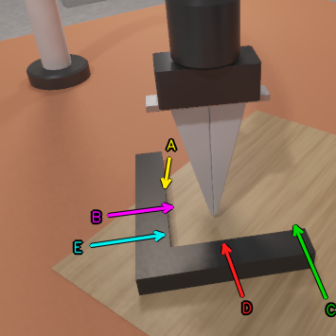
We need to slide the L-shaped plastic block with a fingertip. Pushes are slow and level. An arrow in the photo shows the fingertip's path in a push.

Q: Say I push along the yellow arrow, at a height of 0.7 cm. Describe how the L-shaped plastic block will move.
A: It slides along with almost no turn.
